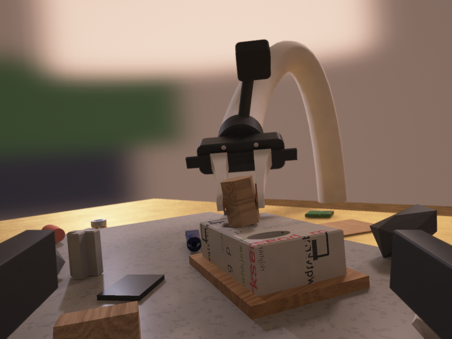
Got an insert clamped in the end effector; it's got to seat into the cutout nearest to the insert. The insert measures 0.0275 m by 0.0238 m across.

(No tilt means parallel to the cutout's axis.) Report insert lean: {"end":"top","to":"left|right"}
{"end":"top","to":"left"}

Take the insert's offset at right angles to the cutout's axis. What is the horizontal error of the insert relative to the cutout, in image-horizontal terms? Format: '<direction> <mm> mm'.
right 6 mm

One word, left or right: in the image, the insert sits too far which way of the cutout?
right

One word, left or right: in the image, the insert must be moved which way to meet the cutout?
left

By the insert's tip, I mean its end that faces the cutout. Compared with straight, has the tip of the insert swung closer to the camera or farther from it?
farther

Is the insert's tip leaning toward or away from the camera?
It's leaning away from the camera.
